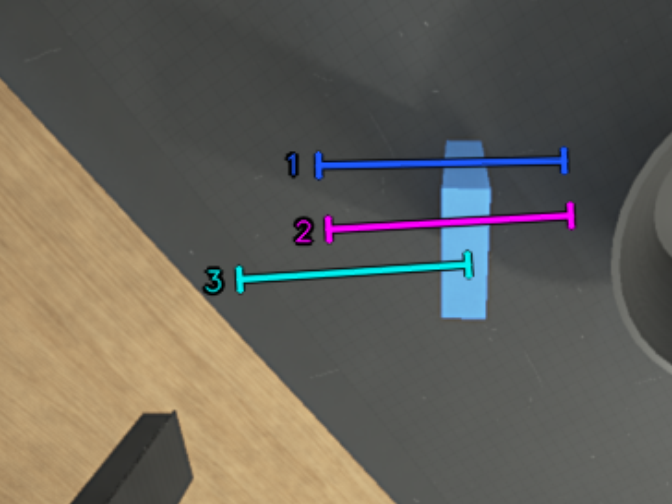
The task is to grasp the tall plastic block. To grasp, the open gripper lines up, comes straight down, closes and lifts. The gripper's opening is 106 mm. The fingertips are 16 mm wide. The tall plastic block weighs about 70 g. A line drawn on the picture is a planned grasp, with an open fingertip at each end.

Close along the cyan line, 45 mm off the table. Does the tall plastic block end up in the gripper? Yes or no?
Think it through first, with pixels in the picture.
Open fingertips: (239, 279) and (468, 264)
Way in: a finger hits the tall plastic block at (470, 317).
Answer: No
